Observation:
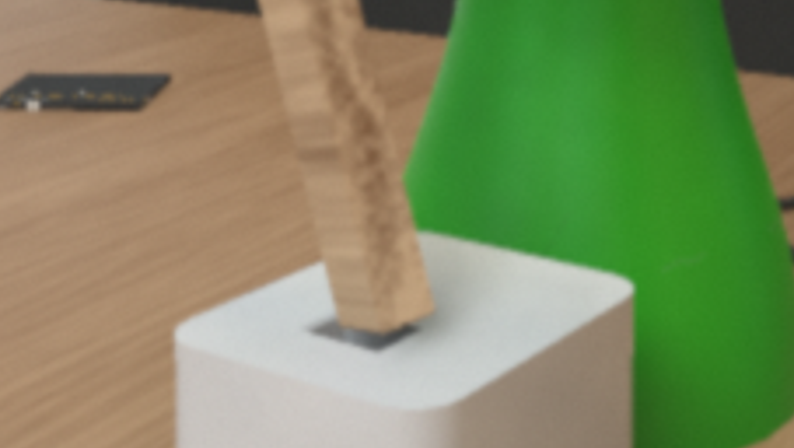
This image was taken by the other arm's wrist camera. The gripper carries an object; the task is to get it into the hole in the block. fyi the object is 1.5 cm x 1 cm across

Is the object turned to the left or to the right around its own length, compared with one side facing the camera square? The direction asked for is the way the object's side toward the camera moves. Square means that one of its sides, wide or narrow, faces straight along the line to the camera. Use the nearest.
right
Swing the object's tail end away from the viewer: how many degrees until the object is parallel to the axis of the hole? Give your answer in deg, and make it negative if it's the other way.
-10
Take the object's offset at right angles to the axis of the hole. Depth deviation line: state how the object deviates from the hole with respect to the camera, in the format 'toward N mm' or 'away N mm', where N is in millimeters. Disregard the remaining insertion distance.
toward 3.7 mm
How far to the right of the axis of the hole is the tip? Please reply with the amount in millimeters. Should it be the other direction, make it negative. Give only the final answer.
4.4
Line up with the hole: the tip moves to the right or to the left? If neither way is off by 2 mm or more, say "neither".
left
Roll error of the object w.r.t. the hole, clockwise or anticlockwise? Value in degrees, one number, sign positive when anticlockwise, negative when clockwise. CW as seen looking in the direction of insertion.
-23
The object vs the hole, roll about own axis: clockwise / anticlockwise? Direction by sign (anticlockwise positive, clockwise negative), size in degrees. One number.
-23
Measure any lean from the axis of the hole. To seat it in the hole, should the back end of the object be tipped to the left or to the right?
right
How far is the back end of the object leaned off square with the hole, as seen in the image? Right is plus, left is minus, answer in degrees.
-14°
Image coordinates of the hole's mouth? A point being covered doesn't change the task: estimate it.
(360, 329)
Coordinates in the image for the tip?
(387, 321)
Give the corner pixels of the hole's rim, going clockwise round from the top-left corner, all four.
(304, 329), (344, 309), (417, 329), (377, 350)
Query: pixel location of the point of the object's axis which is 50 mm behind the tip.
(313, 20)
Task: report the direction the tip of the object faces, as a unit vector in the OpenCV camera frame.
[0.25, 0.97, -0.04]
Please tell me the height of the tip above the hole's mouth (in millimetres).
2.5 mm
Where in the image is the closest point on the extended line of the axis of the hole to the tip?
(360, 314)
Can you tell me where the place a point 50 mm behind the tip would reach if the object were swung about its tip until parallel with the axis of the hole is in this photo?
(387, 16)
